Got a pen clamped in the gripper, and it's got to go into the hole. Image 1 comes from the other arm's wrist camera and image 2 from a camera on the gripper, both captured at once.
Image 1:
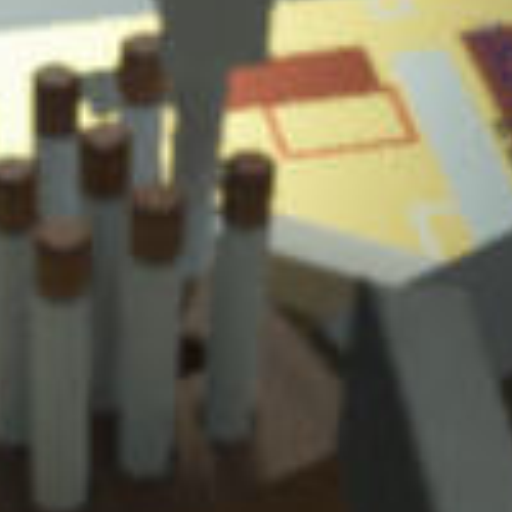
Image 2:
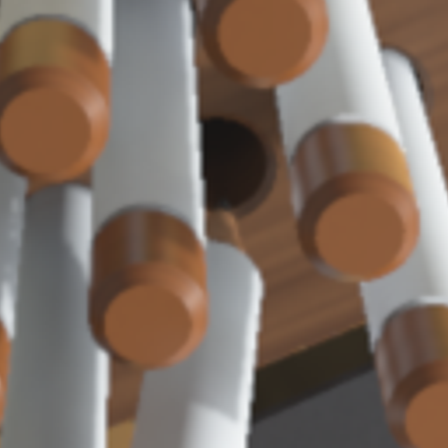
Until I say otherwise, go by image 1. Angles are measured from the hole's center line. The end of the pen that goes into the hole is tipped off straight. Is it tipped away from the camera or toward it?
away
